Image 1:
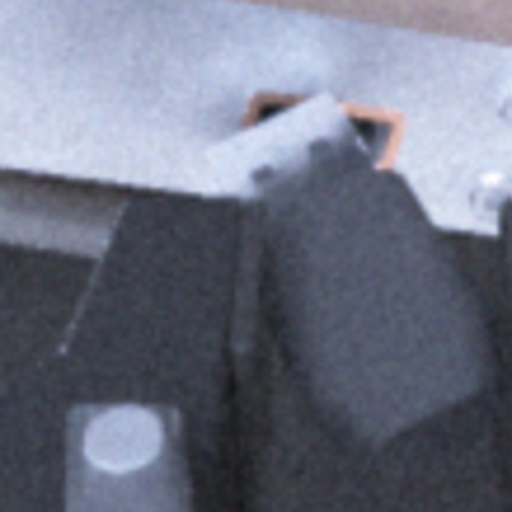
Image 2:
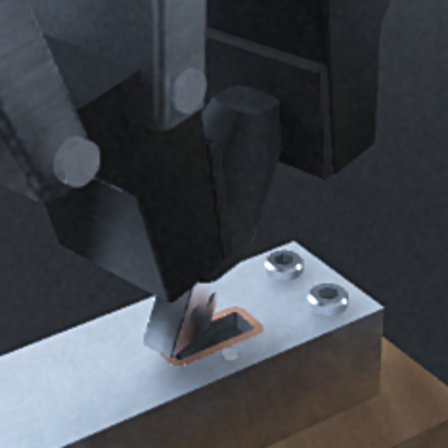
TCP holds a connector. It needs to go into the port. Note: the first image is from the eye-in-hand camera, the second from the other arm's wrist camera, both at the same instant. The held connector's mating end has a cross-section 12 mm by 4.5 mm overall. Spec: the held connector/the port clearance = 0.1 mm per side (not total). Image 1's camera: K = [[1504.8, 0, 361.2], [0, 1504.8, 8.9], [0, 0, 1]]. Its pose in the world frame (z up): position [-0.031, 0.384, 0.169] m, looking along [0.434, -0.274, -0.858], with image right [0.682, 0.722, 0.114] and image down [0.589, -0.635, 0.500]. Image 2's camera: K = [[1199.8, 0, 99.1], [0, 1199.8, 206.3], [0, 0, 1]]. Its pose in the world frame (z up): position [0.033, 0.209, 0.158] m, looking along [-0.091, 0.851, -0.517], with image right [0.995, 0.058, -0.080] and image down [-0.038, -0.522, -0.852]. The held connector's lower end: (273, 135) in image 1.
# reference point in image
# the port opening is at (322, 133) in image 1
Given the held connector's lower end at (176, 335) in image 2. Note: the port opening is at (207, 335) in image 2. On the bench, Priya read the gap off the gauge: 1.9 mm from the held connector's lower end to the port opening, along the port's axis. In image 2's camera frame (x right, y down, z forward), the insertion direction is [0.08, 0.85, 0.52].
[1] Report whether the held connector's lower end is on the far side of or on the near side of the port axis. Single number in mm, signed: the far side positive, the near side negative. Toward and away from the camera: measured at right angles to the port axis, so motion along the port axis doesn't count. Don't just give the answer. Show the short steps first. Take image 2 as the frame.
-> Image 2: tip at (176, 335), port at (207, 335)
Image 1: tip at (273, 135), port at (322, 133)
Let g be the gap along the axis, d the offset away from image 2's camera, and s the offset to the right in image 2
s ≈ -4.1 mm
In image 2 it looks 0.1 mm out along the axis: 0.79 g + 0.61 d + 0.01 s = 0.1
In image 1 it looks -0.5 mm out along the axis: 0.58 g - 0.5 d + 0.64 s = -0.5
Solving: g = 1.8 mm, d = -2.1 mm
Answer: -2.1
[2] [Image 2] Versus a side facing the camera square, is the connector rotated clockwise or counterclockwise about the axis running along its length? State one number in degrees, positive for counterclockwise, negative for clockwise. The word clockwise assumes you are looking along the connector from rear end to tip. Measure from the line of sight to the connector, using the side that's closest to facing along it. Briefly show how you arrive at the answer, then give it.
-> Across its tip, its midline runs from (161, 328) to (191, 342)
Square to the camera, that would run from (160, 330) to (192, 340)
So it's rolled about 18° clockwise
Answer: -18
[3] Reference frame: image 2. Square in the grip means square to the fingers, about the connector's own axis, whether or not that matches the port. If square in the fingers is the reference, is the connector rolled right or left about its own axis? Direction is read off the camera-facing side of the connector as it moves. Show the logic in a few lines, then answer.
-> Across its tip, its midline runs from (161, 328) to (191, 342)
Square in the fingers, that would run from (164, 326) to (189, 344)
So it's rolled about 14° right
Answer: Right
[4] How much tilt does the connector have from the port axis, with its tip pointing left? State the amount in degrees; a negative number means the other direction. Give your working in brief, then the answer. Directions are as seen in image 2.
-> Tip at (176, 335)
30 mm back along its center line: (238, 128)
If it were straight, that would be at (164, 134)
The difference has a component of 74.1 px right
At about 8.34 px/mm, that's 74.1 / 8.34 = 8.9 mm
Its rear end leans asin(8.9 / 30) = 17° that way, so its tip points left
Answer: 17
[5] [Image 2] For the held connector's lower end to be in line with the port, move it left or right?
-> Right
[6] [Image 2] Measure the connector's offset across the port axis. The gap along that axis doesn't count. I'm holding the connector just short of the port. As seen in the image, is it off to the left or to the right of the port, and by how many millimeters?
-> To the left, 4.1 mm
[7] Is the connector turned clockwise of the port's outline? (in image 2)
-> No.
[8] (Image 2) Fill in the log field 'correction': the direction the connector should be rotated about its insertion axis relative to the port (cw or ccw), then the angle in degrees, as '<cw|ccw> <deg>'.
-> cw 31
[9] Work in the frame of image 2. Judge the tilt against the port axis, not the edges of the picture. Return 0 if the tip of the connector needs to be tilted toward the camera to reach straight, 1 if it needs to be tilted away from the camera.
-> 1
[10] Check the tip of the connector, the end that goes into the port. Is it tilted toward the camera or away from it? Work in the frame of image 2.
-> Toward the camera
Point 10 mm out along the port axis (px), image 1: (333, 201)
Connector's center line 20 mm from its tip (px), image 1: (363, 297)
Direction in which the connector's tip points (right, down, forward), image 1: [-0.39, -0.57, 0.72]
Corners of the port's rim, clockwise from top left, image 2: (159, 342), (235, 311), (256, 328), (178, 361)
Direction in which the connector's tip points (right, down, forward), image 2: [-0.22, 0.88, 0.42]
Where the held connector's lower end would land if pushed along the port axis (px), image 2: (177, 346)
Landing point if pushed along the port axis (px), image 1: (272, 123)
